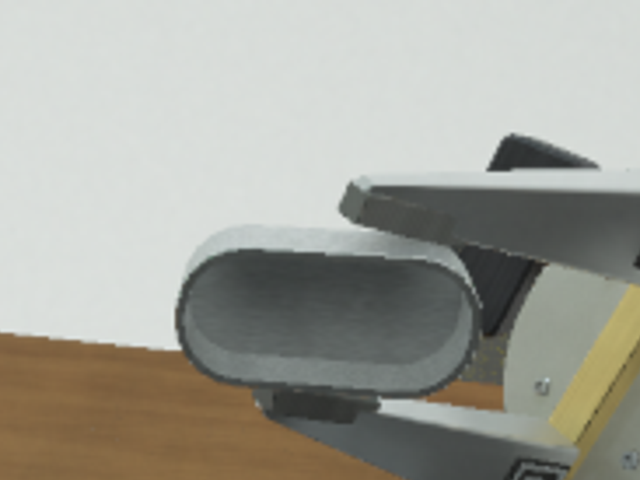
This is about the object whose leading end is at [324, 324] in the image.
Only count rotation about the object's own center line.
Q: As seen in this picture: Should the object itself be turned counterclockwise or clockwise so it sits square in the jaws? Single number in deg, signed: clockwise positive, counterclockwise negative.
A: 18
